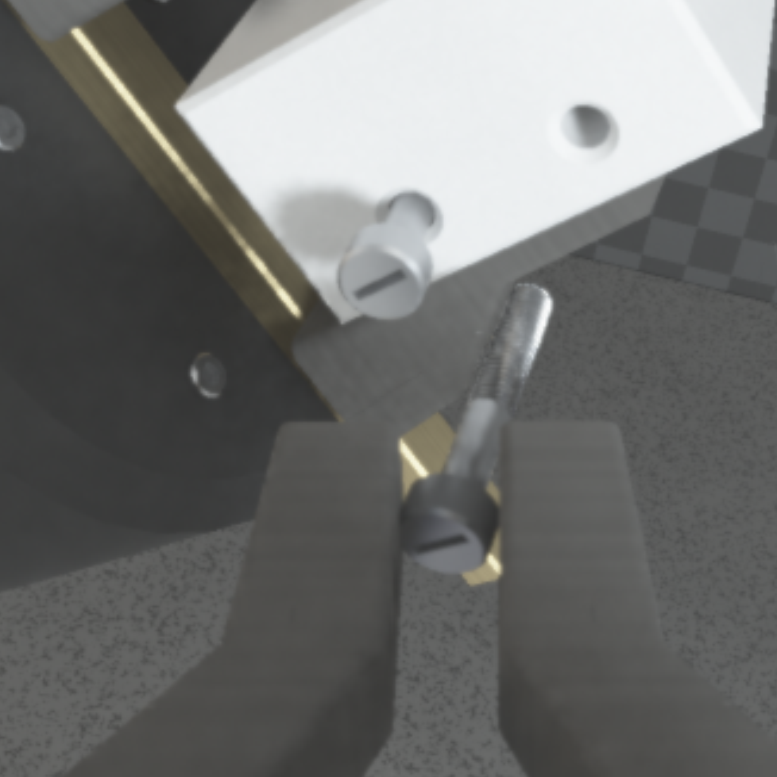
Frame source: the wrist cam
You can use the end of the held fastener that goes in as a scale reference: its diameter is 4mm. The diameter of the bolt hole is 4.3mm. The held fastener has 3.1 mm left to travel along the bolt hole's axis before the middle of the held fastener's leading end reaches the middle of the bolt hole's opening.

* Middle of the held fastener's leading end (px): x=531, y=299
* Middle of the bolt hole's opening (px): x=583, y=132
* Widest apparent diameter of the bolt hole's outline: 51 px
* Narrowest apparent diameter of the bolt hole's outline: 44 px
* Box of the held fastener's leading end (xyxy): [509, 282, 553, 316]
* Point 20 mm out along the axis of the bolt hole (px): x=546, y=257
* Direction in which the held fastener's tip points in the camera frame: [0.25, -0.62, 0.74]
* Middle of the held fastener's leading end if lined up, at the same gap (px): x=578, y=150
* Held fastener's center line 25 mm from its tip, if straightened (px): x=476, y=482
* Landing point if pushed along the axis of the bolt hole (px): x=537, y=280
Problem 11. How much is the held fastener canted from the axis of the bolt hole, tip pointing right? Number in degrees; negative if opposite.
2.7
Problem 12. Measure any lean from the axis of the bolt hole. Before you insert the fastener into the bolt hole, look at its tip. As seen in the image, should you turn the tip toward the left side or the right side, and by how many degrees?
The left side, 2.7 degrees
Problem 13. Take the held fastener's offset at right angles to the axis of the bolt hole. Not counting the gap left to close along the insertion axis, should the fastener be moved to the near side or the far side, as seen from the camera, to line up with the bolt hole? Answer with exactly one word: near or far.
near
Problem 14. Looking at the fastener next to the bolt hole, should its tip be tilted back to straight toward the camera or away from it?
Its tip should be tilted back away from the camera.
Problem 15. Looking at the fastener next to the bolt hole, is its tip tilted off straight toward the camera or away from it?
Its tip is tilted off toward the camera.
